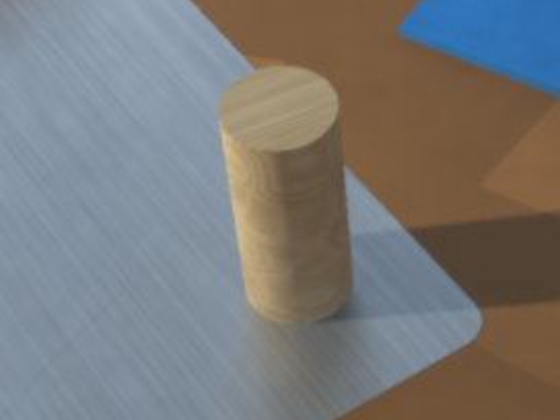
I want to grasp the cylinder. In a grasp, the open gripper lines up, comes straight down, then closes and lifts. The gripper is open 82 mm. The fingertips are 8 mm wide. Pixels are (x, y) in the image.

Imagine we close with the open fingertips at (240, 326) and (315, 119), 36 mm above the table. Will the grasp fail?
No.
